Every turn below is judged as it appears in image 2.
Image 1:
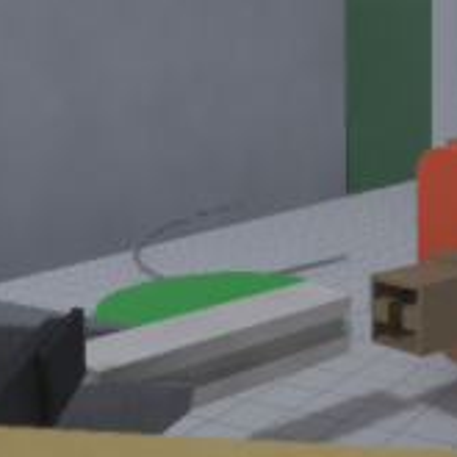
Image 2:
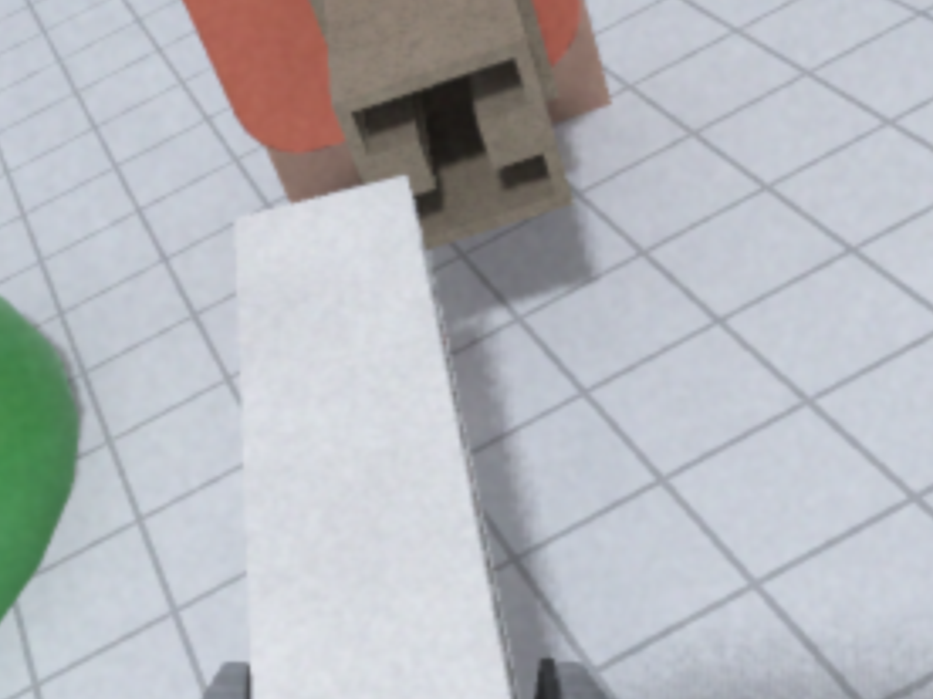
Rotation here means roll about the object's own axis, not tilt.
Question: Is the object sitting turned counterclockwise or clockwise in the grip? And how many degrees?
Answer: 14° counterclockwise
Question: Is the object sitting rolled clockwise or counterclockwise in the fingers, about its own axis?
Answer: Counterclockwise
